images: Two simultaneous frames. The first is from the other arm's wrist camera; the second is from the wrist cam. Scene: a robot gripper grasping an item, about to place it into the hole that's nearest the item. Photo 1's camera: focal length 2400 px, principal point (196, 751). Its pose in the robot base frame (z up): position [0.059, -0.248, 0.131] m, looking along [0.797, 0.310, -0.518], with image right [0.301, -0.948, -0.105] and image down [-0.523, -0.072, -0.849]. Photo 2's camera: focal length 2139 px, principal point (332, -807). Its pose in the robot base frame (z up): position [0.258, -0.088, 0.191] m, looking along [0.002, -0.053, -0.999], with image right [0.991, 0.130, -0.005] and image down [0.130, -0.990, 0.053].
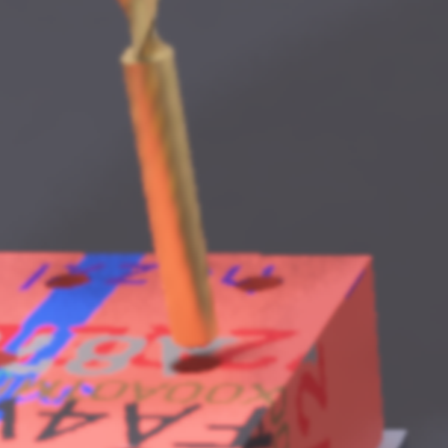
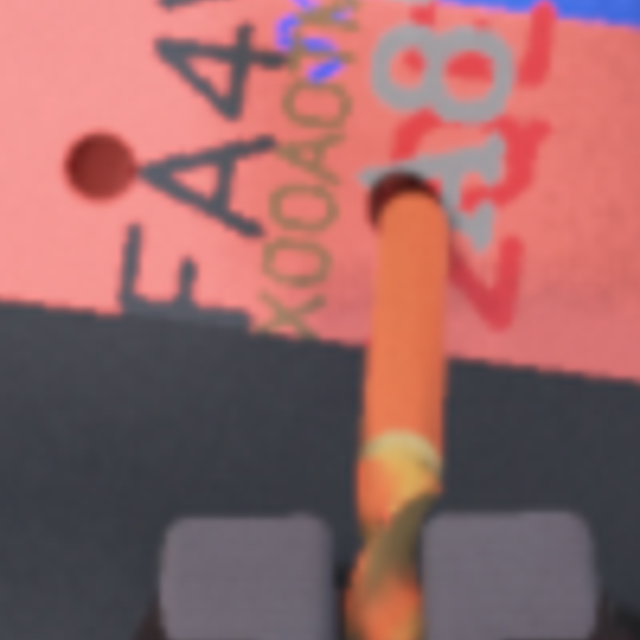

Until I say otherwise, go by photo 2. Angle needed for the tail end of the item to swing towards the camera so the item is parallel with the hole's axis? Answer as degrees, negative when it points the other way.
-3

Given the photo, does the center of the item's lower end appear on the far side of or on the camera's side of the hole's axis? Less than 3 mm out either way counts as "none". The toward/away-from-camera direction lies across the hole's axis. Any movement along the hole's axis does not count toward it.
none

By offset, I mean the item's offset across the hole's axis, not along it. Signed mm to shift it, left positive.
0.8 mm

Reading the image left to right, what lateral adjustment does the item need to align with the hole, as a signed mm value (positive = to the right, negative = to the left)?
-0.8 mm

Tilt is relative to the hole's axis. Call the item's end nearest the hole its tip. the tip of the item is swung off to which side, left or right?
right
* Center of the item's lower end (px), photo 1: (196, 340)
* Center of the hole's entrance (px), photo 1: (196, 363)
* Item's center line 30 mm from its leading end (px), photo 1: (146, 49)
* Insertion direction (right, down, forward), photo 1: [0.11, 0.85, 0.52]
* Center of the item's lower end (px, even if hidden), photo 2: (414, 224)
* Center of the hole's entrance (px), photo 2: (402, 207)
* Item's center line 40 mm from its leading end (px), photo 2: (393, 589)
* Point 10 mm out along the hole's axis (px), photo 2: (406, 284)
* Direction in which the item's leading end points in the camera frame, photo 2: [0.07, -0.01, 1.00]
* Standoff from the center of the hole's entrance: 0.22 cm
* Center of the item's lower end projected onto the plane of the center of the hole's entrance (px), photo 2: (413, 208)
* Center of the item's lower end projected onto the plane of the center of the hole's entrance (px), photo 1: (198, 360)

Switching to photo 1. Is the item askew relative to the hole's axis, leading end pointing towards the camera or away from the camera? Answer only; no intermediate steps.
Away

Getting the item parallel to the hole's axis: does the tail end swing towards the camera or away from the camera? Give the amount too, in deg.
Away, 3 deg
